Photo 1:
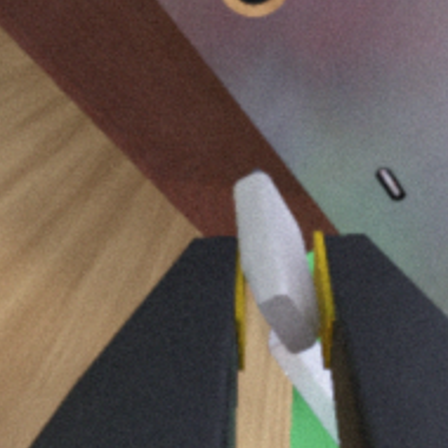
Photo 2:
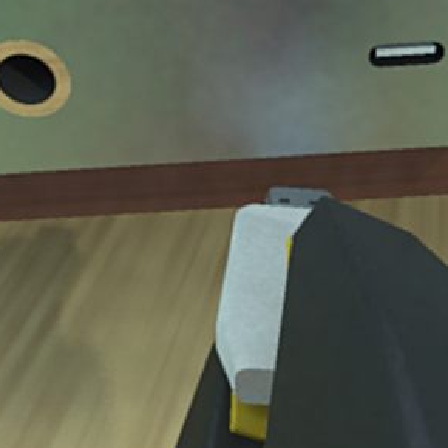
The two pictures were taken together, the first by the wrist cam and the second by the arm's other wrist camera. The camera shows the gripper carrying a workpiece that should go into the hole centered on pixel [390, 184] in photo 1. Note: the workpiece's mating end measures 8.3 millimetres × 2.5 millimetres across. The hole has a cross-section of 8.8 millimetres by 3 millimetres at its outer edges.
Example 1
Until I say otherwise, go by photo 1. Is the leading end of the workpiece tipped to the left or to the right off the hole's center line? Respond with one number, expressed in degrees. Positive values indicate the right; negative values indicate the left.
-6

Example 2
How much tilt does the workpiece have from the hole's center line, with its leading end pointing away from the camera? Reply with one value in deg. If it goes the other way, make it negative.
5

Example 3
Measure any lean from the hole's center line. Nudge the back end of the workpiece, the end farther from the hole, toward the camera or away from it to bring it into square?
Away from it

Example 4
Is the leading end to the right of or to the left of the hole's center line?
Left

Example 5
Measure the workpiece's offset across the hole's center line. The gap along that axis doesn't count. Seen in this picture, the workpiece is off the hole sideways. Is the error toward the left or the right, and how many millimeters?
Toward the left, 22 mm

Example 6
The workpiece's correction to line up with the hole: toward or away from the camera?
Away

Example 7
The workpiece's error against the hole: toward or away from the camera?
Toward

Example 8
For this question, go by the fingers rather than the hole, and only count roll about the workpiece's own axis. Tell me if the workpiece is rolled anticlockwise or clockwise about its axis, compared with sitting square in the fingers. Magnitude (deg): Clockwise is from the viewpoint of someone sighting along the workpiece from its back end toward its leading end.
Anticlockwise, 26 degrees

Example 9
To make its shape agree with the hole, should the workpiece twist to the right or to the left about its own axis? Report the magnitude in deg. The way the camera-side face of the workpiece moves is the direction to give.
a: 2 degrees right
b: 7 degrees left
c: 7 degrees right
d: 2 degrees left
b

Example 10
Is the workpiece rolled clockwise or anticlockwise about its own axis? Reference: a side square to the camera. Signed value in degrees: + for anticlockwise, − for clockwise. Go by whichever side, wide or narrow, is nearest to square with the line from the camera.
18

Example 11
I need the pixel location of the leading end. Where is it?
[263, 186]

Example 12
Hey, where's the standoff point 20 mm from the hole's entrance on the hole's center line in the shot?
[421, 270]

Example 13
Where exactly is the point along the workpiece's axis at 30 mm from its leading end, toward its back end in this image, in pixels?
[287, 315]

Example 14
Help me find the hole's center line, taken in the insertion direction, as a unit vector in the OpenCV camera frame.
[-0.01, -0.51, 0.86]

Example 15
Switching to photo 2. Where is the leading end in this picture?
[299, 196]

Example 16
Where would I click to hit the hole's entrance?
[406, 54]

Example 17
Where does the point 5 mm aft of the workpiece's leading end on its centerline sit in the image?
[298, 218]

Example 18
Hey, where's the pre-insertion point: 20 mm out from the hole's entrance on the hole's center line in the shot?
[441, 158]

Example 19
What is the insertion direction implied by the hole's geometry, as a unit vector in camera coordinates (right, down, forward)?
[-0.01, -0.51, 0.86]

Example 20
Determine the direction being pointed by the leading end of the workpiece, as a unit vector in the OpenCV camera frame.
[0.05, -0.40, 0.91]

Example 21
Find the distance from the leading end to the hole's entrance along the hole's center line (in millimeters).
1 mm

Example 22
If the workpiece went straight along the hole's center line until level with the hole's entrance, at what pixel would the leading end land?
[299, 189]

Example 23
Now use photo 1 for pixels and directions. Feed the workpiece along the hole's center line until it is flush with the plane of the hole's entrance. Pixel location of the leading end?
[263, 181]

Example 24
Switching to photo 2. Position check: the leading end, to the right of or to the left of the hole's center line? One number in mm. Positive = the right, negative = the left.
-15

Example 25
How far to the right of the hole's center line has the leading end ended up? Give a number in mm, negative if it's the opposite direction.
-15

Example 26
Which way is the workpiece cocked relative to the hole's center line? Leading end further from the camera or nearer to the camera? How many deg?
Further, 8 degrees

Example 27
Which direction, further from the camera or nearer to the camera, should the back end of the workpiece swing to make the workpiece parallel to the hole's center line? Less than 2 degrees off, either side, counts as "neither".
Further
